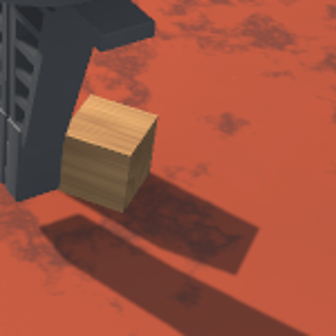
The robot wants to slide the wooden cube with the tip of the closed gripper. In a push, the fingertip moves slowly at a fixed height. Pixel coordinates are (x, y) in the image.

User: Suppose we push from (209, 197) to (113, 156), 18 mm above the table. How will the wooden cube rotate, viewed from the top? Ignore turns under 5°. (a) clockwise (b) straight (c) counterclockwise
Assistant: a
